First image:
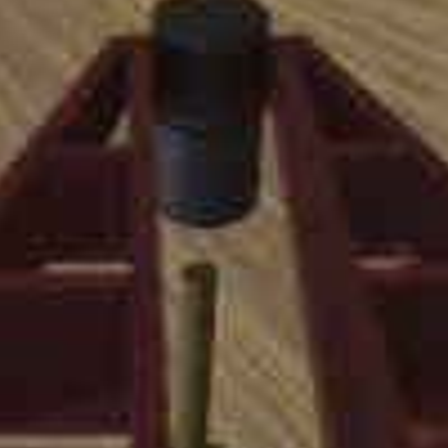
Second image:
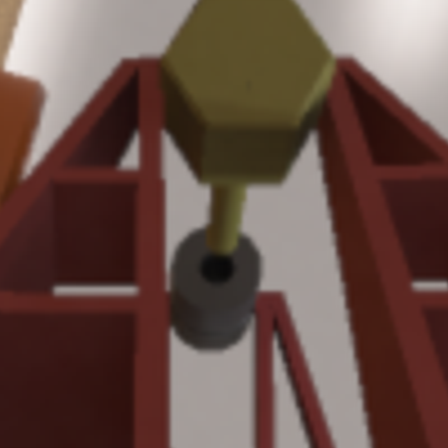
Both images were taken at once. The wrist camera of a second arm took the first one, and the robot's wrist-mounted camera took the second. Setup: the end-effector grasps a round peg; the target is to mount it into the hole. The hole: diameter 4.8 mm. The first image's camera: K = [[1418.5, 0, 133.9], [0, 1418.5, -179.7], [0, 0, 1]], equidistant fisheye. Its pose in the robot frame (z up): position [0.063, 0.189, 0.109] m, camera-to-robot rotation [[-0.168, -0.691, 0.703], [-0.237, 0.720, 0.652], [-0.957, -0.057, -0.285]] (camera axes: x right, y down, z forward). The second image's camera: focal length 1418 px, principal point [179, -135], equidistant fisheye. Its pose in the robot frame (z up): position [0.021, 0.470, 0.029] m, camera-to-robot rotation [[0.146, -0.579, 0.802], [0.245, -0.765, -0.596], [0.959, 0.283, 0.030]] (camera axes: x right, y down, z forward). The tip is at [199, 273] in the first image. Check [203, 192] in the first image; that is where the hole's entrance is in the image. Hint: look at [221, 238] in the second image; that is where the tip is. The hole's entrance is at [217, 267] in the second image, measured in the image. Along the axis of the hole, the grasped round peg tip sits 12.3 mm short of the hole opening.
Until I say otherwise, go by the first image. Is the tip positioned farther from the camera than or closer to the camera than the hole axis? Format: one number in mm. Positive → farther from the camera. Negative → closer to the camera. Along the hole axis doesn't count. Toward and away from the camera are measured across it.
0.0
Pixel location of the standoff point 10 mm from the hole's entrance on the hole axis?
[200, 258]
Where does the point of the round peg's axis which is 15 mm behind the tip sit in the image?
[195, 361]
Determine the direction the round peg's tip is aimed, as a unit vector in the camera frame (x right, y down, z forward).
[0.01, -0.91, -0.40]
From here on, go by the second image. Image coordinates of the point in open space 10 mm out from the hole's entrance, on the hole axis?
[220, 244]
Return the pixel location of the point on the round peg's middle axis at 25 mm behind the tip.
[232, 169]
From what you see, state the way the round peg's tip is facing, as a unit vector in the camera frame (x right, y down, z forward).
[-0.02, 0.55, 0.83]
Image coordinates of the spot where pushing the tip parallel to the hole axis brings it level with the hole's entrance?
[217, 267]
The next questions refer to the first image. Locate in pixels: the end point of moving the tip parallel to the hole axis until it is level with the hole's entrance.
[203, 192]
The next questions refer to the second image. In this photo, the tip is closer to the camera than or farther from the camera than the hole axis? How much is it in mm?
0.0 mm
